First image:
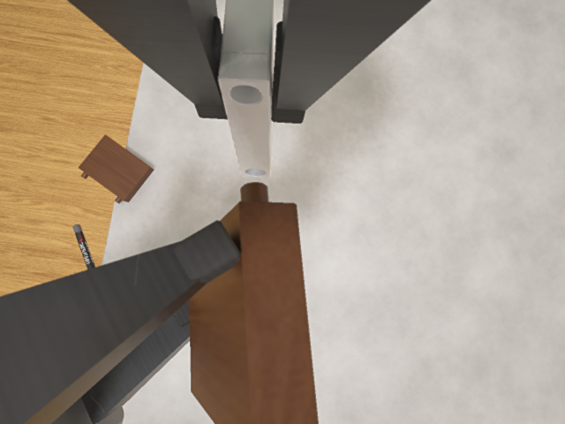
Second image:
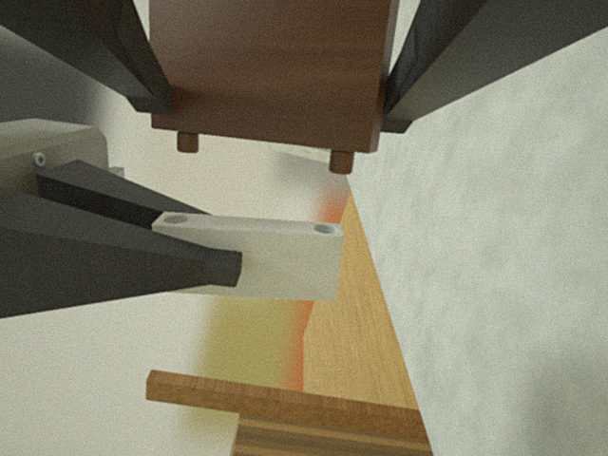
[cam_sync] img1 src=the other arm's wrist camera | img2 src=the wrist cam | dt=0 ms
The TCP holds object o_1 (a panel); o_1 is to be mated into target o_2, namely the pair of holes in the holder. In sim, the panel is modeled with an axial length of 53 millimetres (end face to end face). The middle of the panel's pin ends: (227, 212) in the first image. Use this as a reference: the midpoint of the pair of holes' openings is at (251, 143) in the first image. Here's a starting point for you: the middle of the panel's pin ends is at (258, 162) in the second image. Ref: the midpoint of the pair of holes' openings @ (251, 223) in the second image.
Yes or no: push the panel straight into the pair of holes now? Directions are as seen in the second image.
No. Swing the panel's tail end 7° to the near side, pivoting on its leading end. Twist it 22° counterclockwise, as seen from its tail end. Move the panel 1.5 mm left and 6.3 mm to the far side. Then slide it straight in.
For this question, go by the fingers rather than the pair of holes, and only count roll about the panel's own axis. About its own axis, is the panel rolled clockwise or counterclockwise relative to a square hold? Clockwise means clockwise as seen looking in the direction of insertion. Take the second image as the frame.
clockwise
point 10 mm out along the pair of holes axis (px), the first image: (249, 174)
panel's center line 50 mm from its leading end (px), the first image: (236, 402)
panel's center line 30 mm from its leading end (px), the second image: (265, 45)
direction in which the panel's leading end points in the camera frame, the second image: [-0.10, 0.96, 0.27]
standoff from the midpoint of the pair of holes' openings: 21.3 mm
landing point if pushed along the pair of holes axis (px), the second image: (256, 231)
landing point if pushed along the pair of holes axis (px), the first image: (232, 145)
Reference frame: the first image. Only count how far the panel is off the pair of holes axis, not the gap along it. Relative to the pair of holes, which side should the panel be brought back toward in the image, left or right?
Right
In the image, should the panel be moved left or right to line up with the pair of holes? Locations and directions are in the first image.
Right
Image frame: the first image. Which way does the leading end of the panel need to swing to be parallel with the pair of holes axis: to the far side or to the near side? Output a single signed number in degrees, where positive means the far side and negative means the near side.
0
